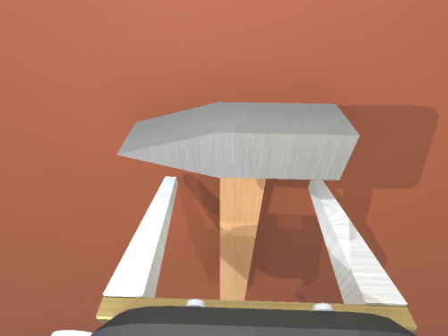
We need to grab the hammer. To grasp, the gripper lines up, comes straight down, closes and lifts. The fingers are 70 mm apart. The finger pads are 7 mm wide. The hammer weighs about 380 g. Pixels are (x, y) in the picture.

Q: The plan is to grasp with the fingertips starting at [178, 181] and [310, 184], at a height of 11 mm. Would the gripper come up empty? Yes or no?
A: No
